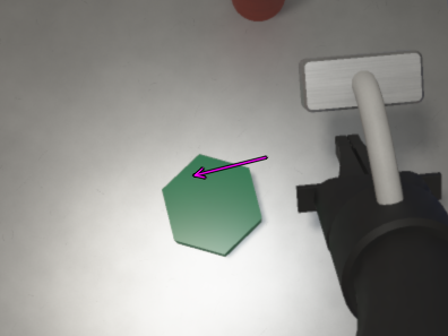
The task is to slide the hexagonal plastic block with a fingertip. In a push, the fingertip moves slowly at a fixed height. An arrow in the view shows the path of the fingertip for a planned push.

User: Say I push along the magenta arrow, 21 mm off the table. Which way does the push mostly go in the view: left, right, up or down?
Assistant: left

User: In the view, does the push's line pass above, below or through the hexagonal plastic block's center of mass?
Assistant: Above it

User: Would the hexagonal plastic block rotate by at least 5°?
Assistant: Yes
